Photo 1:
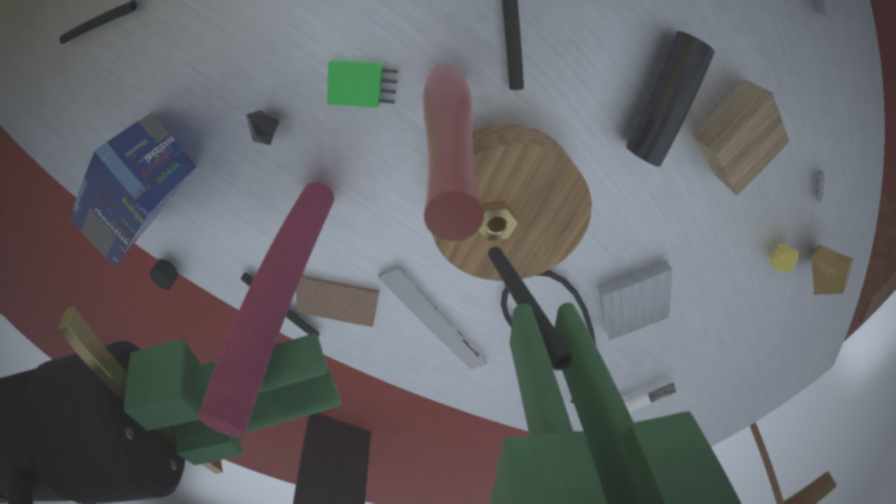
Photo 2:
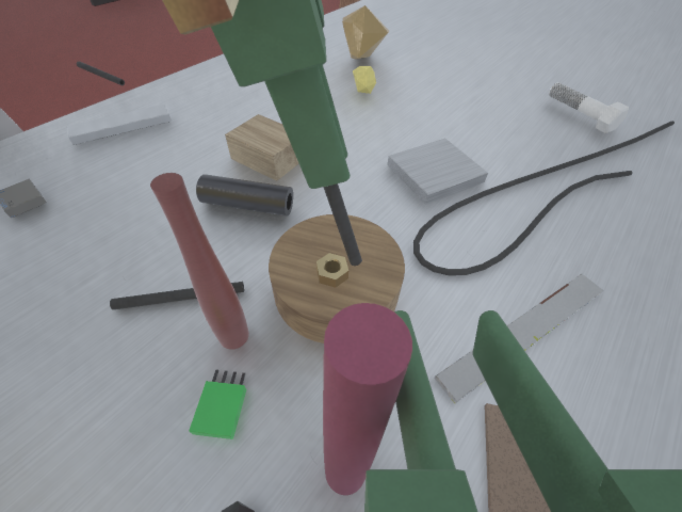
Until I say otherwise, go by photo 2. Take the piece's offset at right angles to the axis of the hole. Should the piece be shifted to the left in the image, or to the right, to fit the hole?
It should be shifted to the left.
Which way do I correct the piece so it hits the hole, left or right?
left
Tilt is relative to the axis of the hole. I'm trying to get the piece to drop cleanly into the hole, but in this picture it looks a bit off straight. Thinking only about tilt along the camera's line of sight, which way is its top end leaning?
Away from the camera
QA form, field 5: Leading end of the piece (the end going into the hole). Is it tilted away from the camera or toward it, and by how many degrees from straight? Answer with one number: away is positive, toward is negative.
-6°
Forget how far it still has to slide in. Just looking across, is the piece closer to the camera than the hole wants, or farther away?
farther away
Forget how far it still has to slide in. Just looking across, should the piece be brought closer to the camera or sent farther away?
closer
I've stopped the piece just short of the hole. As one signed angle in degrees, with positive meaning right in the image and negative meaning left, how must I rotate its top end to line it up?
16°
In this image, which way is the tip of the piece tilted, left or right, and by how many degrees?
Right, 16 degrees
